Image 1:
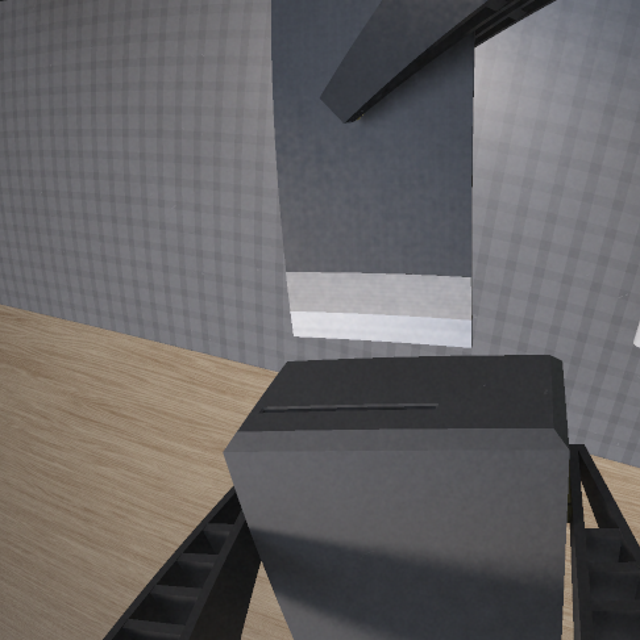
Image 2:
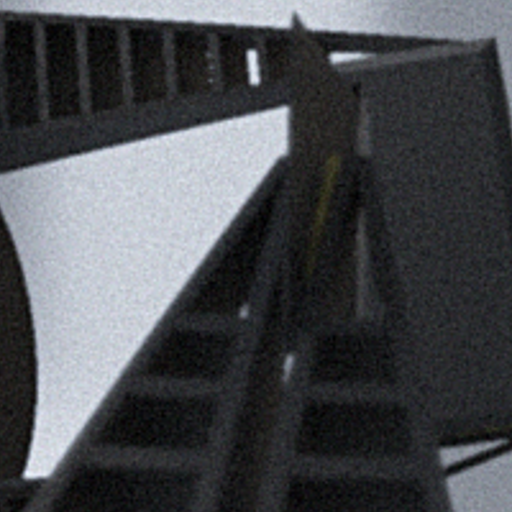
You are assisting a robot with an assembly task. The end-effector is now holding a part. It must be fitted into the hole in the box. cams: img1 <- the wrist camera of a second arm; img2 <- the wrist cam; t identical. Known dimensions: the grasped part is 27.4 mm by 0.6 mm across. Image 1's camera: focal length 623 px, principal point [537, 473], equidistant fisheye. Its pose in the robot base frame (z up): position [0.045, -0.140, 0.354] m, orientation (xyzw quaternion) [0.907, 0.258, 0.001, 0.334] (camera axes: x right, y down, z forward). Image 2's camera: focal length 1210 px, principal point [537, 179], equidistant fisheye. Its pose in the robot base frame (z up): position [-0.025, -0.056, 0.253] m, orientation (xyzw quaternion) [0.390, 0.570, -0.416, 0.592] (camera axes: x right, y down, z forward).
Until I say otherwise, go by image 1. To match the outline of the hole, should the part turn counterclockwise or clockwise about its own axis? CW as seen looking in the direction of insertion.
counterclockwise
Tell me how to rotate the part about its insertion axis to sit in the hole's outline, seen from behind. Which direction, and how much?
Counterclockwise, 9 degrees
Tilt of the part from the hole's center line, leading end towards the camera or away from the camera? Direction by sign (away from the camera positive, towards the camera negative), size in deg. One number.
-1
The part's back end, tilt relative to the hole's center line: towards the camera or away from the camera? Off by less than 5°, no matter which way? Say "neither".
neither
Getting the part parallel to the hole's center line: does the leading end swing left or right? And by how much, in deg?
3° right
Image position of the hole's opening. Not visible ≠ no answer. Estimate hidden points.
[345, 407]
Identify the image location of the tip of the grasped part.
[378, 340]
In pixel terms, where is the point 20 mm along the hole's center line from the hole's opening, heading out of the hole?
[324, 282]
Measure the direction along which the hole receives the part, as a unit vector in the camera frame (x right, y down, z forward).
[0.00, 0.80, 0.59]
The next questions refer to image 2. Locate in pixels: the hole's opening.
[368, 187]
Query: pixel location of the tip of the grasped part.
[365, 228]
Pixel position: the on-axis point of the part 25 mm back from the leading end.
[336, 211]
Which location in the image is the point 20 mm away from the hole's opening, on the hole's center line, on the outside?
[342, 164]
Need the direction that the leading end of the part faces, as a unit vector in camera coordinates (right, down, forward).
[-0.02, 0.11, 0.99]
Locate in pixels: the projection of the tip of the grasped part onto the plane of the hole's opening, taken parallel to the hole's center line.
[378, 236]
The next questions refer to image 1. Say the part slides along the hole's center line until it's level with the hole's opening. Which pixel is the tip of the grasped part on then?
[387, 405]
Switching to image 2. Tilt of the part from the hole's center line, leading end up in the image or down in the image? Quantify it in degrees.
2° up
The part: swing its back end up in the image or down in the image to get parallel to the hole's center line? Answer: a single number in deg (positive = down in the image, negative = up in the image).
-2
